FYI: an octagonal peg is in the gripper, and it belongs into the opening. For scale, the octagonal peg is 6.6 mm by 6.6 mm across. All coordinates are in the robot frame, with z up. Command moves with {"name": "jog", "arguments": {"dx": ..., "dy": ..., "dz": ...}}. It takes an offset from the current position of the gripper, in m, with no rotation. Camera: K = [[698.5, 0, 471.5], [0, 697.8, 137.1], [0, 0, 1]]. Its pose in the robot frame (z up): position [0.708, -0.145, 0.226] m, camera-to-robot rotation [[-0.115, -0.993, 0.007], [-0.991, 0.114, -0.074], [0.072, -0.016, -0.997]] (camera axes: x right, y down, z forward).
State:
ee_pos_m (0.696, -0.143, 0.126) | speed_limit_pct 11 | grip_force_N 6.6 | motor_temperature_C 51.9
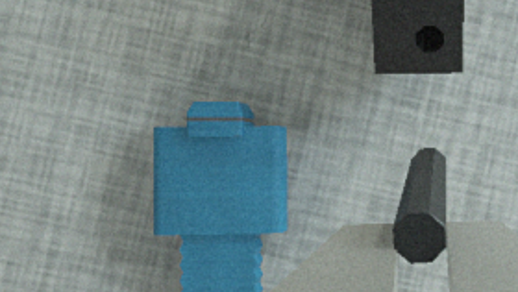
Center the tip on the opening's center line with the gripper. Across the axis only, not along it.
{"name": "jog", "arguments": {"dx": 0.002, "dy": -0.002, "dz": 0.001}}
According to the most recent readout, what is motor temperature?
51.9 C
